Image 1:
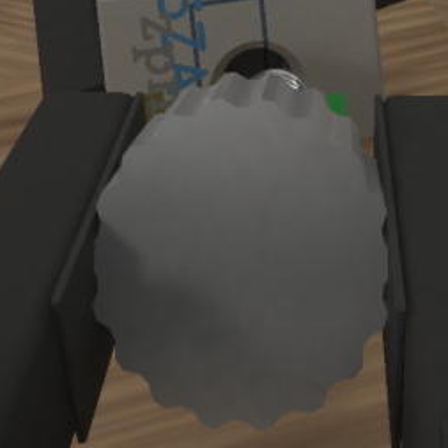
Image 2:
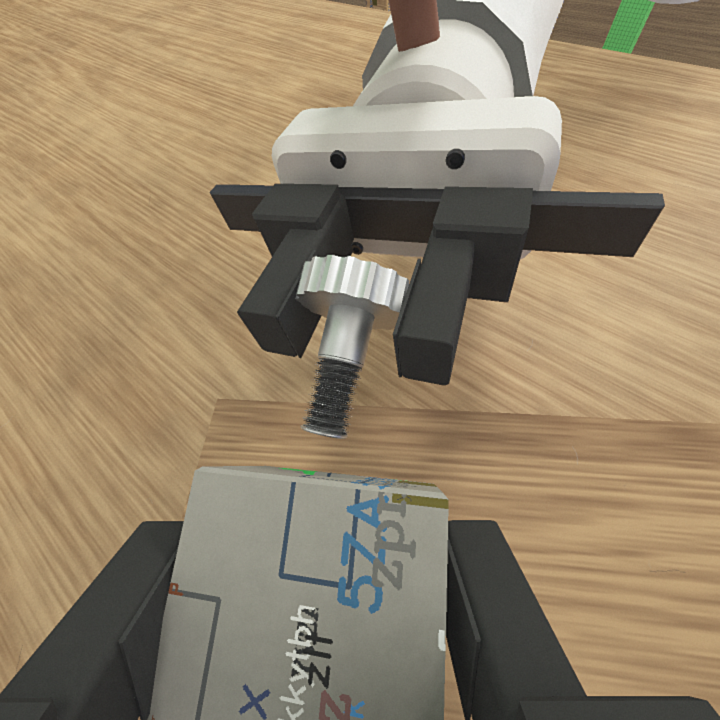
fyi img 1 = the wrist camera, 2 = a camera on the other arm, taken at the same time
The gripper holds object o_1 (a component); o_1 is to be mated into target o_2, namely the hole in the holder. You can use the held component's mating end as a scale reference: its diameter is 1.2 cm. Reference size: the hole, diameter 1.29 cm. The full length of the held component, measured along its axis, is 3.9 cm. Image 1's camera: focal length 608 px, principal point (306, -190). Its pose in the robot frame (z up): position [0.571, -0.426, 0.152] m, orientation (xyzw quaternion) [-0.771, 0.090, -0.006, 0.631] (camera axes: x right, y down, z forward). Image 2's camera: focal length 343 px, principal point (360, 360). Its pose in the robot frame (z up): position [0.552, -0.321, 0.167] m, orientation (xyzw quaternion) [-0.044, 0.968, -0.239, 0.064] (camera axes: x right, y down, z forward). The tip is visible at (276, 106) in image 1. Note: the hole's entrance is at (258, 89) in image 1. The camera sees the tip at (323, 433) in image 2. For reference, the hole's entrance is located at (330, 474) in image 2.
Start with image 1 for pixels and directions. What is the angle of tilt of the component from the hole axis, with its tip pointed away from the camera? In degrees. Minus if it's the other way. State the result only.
7

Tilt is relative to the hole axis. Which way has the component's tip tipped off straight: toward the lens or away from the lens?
Away from the lens, by 7°.

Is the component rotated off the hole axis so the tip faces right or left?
right

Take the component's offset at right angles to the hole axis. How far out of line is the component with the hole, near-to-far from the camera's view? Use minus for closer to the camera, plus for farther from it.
-1 mm
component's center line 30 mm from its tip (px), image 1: (251, 209)
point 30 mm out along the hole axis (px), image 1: (268, 199)
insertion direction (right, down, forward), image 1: [-0.12, 0.01, 0.99]
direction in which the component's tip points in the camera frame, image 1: [0.04, 0.12, 0.99]
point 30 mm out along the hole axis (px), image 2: (344, 353)
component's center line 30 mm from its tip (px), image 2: (351, 314)
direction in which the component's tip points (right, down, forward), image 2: [-0.22, 0.97, -0.13]
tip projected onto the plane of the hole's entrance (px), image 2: (318, 473)
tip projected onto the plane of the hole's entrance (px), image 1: (272, 81)

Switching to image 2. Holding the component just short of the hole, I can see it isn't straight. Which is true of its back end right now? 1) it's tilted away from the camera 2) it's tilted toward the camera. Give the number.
2
